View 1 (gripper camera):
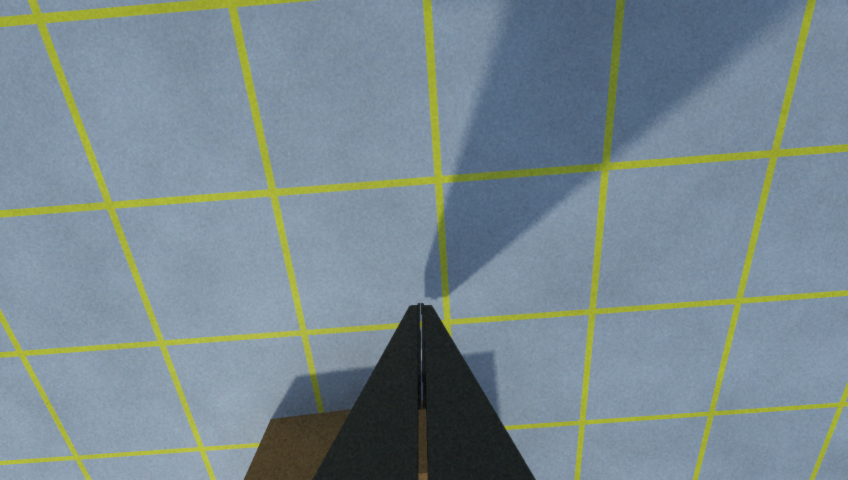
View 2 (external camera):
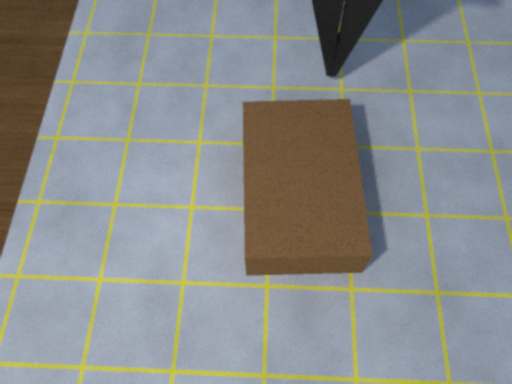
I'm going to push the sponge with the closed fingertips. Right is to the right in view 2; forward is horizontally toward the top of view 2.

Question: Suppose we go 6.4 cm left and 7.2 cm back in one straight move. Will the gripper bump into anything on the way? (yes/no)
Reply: yes
